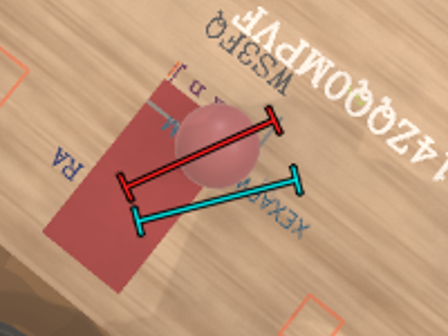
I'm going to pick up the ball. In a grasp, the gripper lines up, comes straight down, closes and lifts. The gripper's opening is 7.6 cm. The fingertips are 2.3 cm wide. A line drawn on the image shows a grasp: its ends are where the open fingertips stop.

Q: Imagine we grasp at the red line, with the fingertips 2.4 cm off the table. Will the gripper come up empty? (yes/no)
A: no
